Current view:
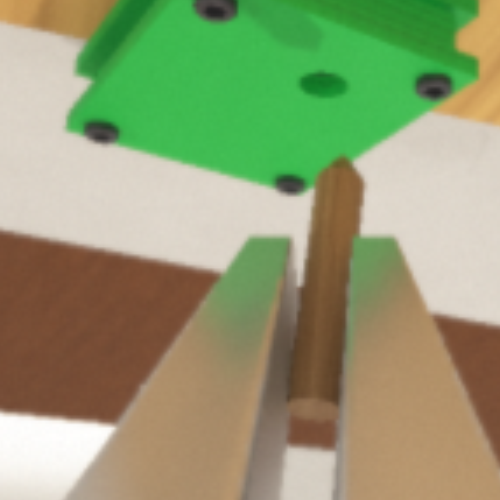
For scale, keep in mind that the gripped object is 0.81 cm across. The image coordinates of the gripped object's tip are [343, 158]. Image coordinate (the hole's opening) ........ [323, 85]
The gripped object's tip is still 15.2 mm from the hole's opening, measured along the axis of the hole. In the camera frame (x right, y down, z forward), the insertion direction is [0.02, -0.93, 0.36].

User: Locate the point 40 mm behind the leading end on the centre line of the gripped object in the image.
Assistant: [316, 381]

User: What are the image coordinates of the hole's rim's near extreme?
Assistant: [323, 72]

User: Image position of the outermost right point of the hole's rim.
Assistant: [348, 86]

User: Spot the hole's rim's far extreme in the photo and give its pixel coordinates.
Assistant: [323, 97]

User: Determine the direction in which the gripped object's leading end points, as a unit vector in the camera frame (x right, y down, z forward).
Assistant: [0.06, -0.85, 0.53]

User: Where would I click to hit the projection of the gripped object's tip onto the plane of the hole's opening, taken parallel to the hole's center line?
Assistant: [346, 78]

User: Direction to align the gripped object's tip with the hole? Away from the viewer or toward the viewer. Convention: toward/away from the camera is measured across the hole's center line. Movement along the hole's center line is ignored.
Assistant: away

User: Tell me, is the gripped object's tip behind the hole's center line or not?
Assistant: no

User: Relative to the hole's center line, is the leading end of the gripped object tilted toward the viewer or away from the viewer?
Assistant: away

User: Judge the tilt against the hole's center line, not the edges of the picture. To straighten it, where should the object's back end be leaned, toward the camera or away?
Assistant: It should be leaned away from the camera.

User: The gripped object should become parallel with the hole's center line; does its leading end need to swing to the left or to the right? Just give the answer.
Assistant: left

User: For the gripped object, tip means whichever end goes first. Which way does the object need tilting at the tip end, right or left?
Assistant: Left
